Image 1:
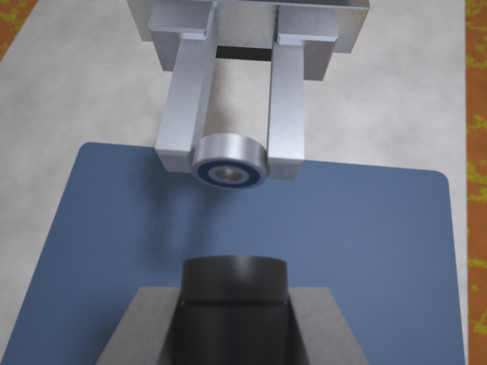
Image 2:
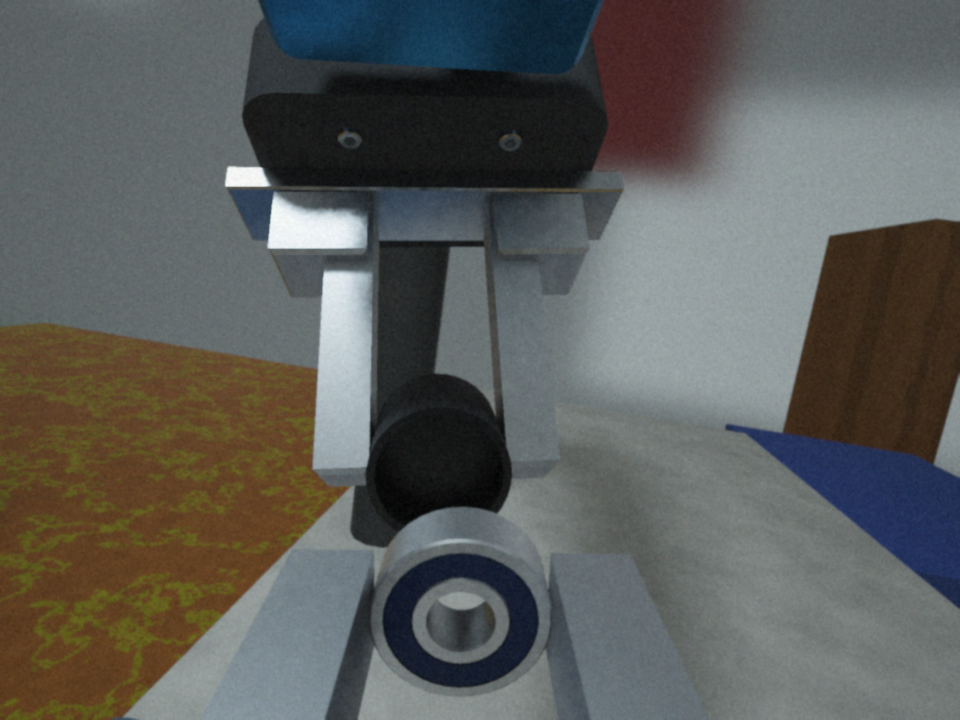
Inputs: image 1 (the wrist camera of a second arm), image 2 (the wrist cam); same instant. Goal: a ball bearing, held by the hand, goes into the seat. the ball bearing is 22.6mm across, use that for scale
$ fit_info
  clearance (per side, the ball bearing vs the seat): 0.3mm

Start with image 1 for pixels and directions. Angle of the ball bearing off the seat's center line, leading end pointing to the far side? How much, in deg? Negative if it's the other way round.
-0.1
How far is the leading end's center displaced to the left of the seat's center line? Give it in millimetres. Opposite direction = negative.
2.2
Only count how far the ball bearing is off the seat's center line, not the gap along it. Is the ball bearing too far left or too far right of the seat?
left
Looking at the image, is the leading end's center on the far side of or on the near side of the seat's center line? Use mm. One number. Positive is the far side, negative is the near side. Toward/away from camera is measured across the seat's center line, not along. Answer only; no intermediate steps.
3.2
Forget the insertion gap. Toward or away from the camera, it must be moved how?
Toward the camera
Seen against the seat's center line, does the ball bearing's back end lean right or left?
Right
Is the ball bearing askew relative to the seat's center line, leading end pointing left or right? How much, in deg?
Left, 4.6°
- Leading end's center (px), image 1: [228, 175]
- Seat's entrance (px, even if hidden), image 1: [234, 263]
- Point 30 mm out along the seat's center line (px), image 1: [236, 160]
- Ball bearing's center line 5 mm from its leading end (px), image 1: [230, 161]
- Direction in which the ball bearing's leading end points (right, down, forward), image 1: [-0.08, 0.91, -0.41]
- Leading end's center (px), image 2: [461, 582]
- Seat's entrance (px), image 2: [439, 476]
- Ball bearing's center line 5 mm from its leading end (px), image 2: [461, 606]
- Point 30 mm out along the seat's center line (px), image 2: [446, 578]
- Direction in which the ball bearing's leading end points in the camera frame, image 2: [-0.02, -0.24, 0.97]
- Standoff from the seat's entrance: 26.5 mm
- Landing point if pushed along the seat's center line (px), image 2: [452, 492]
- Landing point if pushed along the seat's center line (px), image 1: [226, 265]
